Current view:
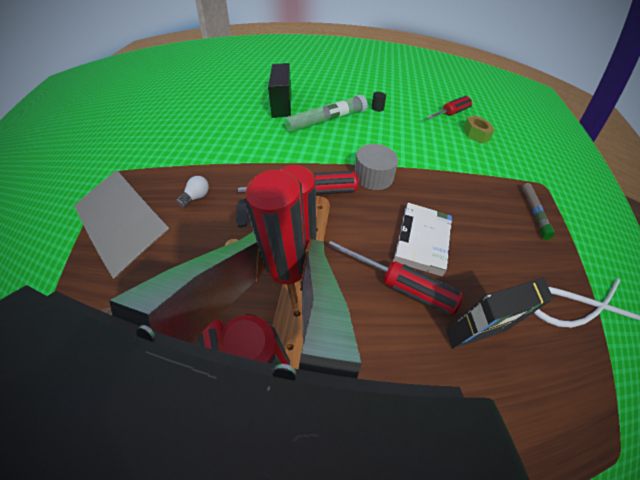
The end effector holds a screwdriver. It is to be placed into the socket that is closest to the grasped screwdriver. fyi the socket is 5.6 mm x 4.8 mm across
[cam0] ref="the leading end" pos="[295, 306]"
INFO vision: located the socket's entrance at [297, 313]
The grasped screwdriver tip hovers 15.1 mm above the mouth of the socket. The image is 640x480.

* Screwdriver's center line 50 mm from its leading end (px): [288, 273]
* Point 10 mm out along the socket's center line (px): [296, 308]
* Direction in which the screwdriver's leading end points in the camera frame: [0.00, 0.56, 0.83]
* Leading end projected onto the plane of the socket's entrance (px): [297, 313]
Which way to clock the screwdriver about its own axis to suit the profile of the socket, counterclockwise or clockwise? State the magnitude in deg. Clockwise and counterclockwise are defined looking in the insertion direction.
Can't tell exactly from this view: somewhere between 12.0 deg clockwise and 27.0 deg counterclockwise. I'd look again from closer, or from another side.
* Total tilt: 0.3 deg
